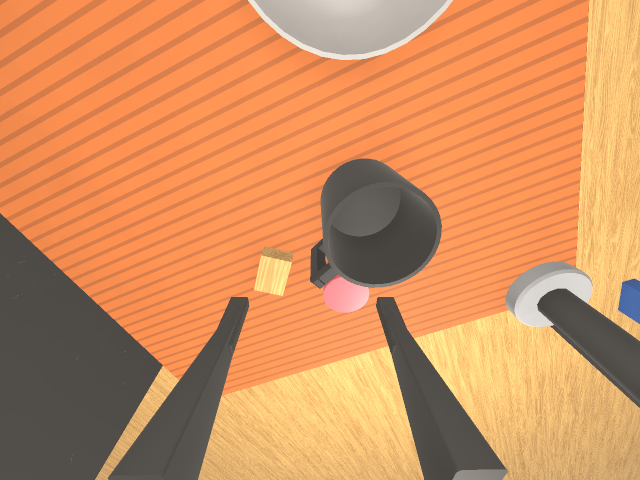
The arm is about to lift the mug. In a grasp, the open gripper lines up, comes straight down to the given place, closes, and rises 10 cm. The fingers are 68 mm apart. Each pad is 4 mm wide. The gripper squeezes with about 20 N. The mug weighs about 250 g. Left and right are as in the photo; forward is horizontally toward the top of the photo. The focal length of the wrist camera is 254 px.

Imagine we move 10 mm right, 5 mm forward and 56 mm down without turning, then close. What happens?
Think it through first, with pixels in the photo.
Open fingertips: (279, 244) and (373, 245)
Their height above the table: 95 mm
Way in: clear.
Between the pads: nothing. They close 3 mm short of it.
Answer: The fingers miss it, and close on air.

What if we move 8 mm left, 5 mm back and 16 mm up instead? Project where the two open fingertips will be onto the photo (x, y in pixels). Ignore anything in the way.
(226, 333) and (366, 332)

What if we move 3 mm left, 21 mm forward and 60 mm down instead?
(261, 221) and (357, 222)

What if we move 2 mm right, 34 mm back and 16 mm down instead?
(264, 325) and (369, 325)

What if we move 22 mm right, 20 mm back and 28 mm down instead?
(296, 296) and (397, 296)
